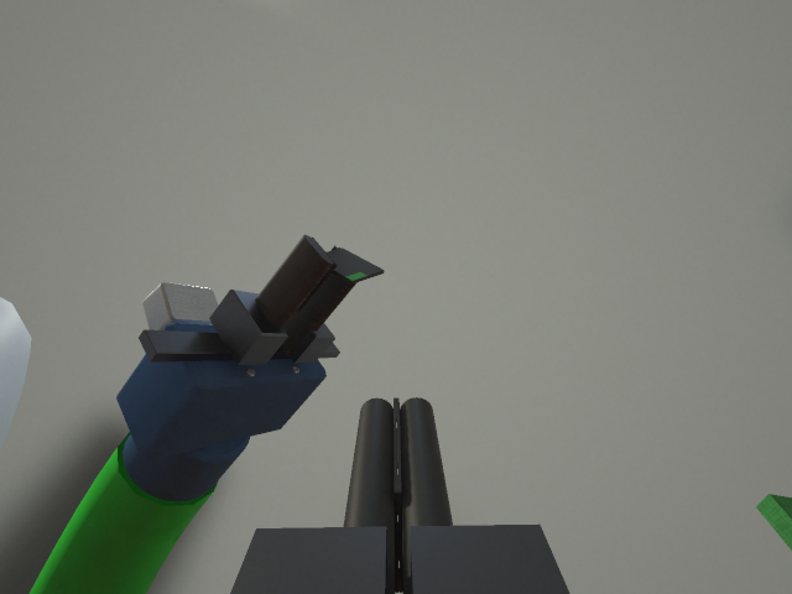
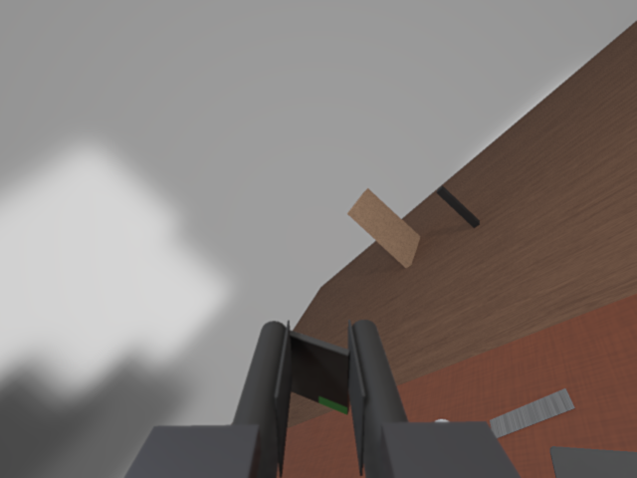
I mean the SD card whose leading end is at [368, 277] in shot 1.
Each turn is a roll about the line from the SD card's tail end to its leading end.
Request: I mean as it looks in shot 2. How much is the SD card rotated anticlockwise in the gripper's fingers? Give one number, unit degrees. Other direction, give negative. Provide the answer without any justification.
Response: -25.0
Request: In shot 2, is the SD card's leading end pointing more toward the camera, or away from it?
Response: away
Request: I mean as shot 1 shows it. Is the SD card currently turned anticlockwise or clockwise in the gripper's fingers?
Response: anticlockwise
